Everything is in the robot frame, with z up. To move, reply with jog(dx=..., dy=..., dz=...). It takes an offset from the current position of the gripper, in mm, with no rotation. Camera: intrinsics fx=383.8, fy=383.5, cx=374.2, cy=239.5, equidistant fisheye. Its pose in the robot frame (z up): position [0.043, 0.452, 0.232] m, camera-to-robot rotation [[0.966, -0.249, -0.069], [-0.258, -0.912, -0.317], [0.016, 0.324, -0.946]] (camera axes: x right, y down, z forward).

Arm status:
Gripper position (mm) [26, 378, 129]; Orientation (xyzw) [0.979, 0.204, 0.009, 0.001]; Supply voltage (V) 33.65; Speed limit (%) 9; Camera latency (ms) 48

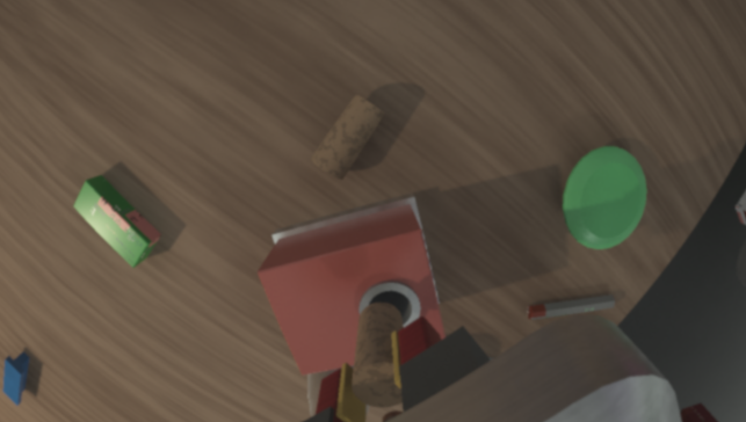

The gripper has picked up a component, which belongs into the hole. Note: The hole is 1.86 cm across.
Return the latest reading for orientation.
[0.979, 0.204, 0.009, 0.001]
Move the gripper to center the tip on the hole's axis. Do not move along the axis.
jog(dx=4, dy=-3, dz=0)
